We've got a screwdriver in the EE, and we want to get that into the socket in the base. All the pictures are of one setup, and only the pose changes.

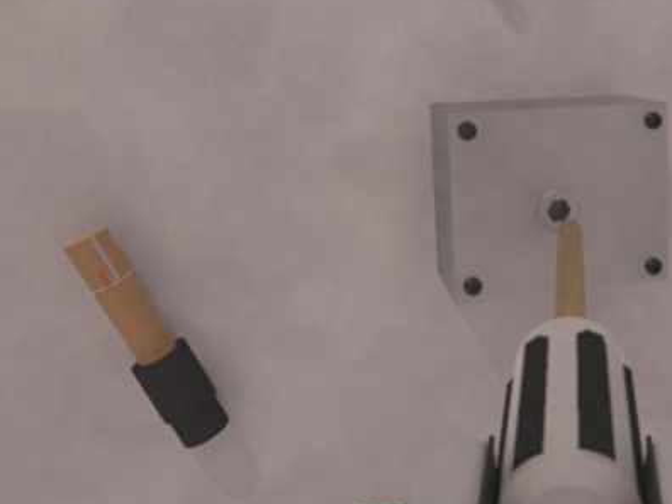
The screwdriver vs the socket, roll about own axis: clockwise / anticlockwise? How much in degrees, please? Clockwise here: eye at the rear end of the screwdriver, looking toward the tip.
0°
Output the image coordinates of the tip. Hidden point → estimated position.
x=570, y=228
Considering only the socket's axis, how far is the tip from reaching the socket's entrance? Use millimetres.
10.6 mm

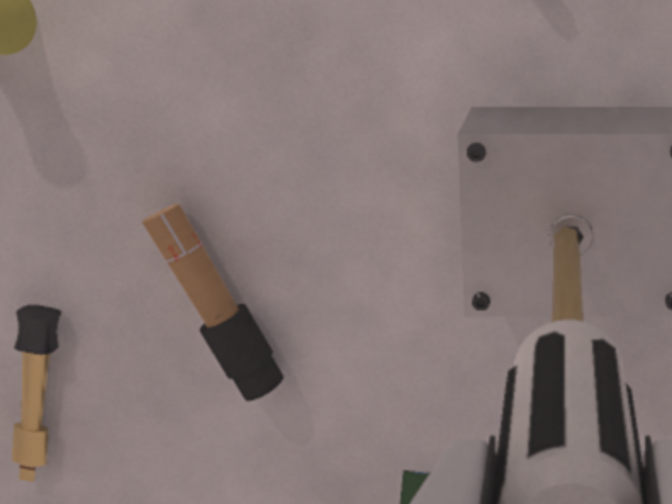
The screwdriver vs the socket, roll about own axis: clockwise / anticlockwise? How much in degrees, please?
18° clockwise
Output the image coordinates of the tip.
x=566, y=237
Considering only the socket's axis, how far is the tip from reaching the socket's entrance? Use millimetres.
0.9 mm
